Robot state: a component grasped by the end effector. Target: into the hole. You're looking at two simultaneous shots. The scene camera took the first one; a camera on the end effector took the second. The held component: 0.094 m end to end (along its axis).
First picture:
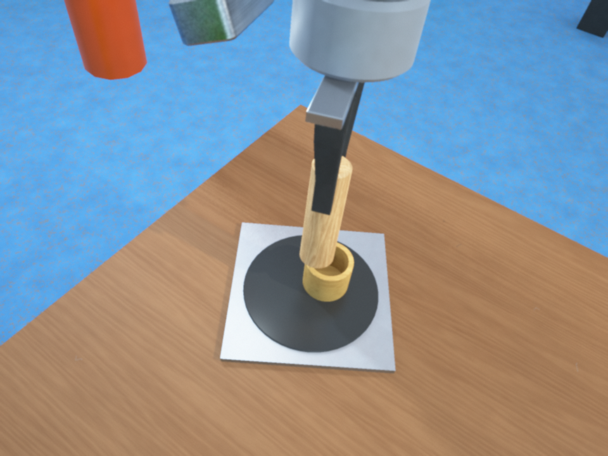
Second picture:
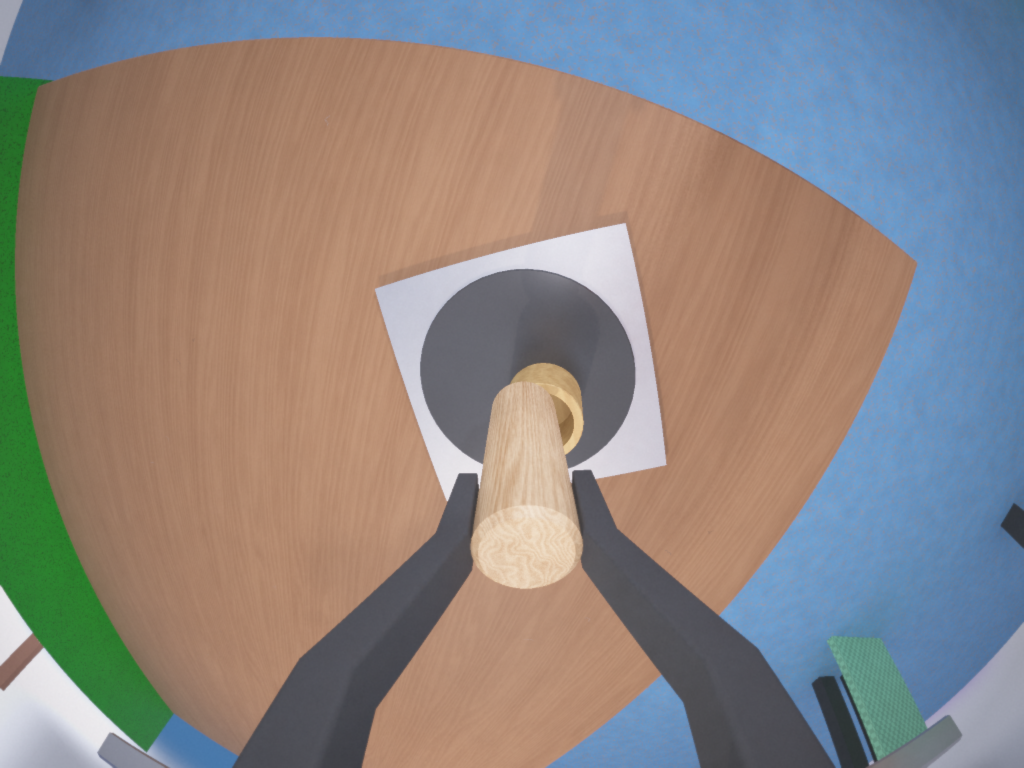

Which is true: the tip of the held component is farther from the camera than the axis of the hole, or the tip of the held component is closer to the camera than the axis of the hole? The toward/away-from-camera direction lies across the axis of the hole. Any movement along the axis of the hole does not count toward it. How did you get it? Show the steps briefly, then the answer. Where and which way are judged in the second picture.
The second picture: tip at [523, 409], hole at [540, 424]
The first picture: tip at [316, 256], hole at [329, 260]
Let g be the gap along the axis, d the offset away from the second picture's camera, and s the offset to the right in the second picture
s ≈ -8.8 mm
In the second picture it looks -5.0 mm out along the axis: 0.42 g + 0.91 d + 0.05 s = -5.0
In the first picture it looks 0.3 mm out along the axis: 0.59 g - 0.21 d + 0.78 s = 0.3
Solving: g = 8.9 mm, d = -9.1 mm
Answer: closer
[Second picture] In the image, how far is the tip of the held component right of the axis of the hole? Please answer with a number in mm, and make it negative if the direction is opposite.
-8.8
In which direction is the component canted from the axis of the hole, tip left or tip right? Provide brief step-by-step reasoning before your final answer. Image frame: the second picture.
Tip at [523, 409]
50 mm back along its center line: [524, 466]
If it were straight, that would be at [508, 467]
The difference has a component of 16.3 px right
At about 3.04 px/mm, that's 16.3 / 3.04 = 5.4 mm
Its back end leans asin(5.4 / 50) = 6° that way, so its tip points left
Answer: left
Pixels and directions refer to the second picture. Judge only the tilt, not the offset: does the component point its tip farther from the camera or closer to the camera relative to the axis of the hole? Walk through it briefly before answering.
If it were straight, the component would be seen about 23° from end-on
It's seen about 22° from end-on
Its back end leans 23 - 22 = 1° closer to the camera, so its tip points farther from the camera
Answer: farther
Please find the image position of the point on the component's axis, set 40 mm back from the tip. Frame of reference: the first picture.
[322, 221]
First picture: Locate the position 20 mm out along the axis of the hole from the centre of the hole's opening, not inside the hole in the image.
[332, 245]
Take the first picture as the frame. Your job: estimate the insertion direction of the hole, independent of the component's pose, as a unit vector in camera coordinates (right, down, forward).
[-0.08, 0.63, 0.77]
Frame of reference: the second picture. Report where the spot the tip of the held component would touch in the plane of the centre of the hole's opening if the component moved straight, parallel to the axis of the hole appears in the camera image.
[525, 402]
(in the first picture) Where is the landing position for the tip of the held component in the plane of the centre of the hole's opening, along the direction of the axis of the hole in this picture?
[315, 263]
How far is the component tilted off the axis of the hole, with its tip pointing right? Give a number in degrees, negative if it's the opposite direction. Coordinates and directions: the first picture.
0
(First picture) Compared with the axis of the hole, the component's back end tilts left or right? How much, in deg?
0 degrees
